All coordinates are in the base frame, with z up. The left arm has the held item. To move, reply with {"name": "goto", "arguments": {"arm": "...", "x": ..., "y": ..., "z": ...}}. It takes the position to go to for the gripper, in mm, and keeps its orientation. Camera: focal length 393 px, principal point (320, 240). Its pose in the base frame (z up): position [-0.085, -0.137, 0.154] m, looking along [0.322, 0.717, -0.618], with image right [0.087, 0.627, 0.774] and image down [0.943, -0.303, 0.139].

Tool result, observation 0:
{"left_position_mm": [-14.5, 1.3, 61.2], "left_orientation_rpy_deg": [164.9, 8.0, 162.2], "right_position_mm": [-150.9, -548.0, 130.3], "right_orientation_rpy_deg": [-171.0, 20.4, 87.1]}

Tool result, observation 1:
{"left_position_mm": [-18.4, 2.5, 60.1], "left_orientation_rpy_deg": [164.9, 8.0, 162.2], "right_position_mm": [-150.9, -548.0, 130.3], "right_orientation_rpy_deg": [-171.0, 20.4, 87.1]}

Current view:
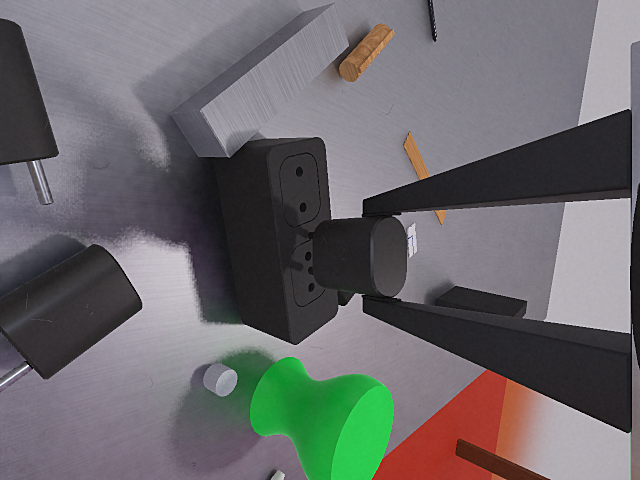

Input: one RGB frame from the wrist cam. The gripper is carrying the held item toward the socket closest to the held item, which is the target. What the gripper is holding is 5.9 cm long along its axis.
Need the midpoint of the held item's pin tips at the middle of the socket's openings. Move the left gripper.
{"name": "goto", "arguments": {"arm": "left", "x": -6.2, "y": 3.4, "z": 57.3}}
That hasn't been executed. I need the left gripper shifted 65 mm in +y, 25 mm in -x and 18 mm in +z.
{"name": "goto", "arguments": {"arm": "left", "x": -43.4, "y": 67.5, "z": 78.1}}
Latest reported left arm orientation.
[164.9, 8.0, 162.2]
